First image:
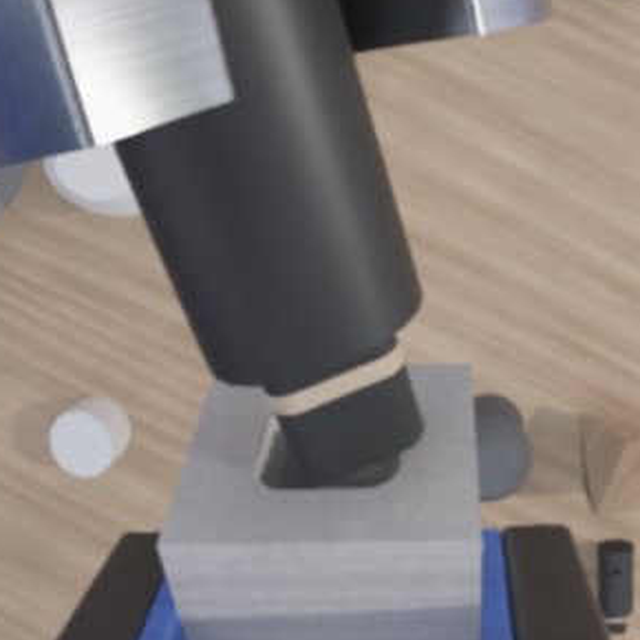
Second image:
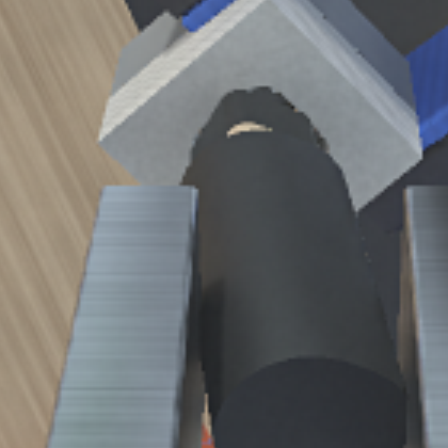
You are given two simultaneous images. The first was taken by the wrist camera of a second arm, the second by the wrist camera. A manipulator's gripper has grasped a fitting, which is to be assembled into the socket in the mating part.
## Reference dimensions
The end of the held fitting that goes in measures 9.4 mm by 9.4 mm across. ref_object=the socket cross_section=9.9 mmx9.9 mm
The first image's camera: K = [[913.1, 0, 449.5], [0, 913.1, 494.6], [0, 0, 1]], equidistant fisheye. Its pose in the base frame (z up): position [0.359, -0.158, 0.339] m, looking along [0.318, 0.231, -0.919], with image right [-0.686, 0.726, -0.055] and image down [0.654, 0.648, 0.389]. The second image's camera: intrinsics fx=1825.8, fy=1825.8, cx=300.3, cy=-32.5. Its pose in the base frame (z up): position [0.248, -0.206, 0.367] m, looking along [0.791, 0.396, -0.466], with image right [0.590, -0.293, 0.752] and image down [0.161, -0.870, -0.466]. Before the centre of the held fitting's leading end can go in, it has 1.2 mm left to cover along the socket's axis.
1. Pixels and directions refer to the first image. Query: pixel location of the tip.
(353, 433)

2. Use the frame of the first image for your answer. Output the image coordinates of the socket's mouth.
(329, 443)

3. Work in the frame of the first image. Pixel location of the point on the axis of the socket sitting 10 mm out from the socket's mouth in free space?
(316, 325)

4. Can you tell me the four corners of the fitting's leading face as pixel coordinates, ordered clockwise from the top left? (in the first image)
(285, 427), (392, 383), (429, 440), (309, 490)

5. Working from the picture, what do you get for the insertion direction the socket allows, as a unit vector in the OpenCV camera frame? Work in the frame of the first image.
[0.01, 0.77, 0.64]

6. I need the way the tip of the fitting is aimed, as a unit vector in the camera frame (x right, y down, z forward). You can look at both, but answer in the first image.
[0.23, 0.75, 0.62]

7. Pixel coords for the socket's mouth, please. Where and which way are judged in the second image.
(260, 150)

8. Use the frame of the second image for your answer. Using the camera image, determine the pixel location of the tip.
(250, 138)

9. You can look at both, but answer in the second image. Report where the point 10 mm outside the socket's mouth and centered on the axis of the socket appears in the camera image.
(258, 197)

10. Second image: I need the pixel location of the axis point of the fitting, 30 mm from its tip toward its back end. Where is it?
(296, 348)

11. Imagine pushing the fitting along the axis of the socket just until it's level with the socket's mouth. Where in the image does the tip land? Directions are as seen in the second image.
(250, 132)

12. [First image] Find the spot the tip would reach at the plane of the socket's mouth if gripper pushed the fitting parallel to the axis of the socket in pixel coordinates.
(355, 447)

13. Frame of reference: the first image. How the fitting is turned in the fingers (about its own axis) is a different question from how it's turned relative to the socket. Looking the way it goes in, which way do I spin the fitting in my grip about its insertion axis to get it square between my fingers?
Counterclockwise

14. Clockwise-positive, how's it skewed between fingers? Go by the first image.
+29.3°

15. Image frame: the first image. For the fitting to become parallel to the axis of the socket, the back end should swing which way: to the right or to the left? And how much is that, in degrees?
Right, 12.5°

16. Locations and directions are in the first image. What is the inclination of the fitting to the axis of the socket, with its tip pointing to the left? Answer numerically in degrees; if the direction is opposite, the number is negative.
-12.5

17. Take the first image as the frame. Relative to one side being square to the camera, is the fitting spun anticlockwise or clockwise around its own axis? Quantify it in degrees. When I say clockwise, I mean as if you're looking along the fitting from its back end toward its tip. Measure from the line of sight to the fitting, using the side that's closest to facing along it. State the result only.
Anticlockwise, 3.7°

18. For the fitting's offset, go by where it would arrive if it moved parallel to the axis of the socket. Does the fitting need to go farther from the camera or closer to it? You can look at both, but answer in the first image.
Farther from the camera, by 0.8 mm.

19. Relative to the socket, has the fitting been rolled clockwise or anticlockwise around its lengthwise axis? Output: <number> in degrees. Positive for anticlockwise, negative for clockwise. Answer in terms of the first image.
19.3

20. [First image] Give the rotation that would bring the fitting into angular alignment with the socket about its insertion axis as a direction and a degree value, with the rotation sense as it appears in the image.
clockwise 19.3 deg

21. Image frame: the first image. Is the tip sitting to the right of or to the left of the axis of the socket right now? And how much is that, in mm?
Right, 1.8 mm

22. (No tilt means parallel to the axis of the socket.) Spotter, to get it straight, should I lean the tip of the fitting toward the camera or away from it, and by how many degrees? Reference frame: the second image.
Away from the camera, 9.0°

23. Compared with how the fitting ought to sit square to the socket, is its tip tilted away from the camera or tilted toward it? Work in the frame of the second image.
Toward it
